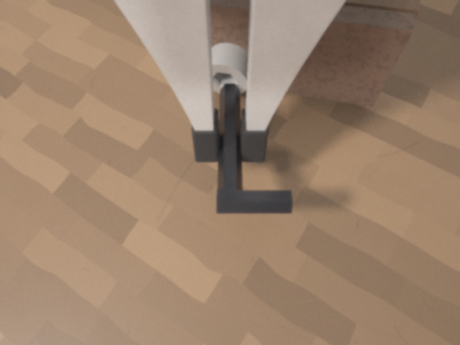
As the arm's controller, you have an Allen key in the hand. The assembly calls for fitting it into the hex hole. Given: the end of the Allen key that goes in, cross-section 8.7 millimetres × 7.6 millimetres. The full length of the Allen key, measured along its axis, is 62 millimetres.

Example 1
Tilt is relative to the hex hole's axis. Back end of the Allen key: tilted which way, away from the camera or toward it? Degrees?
Toward the camera, 17°

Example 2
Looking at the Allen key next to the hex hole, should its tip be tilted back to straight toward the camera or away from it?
Its tip should be tilted back toward the camera.

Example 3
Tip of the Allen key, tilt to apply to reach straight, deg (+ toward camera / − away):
17°

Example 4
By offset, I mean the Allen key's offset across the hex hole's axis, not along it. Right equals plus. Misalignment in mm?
3.2 mm

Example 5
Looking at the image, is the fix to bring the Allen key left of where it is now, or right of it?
The fix is to bring it left.

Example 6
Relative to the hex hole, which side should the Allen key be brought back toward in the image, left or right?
Left

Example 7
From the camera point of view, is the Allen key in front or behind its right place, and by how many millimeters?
Behind, 3.0 mm

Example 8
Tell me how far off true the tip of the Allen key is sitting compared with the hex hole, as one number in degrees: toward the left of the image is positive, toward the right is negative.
10°
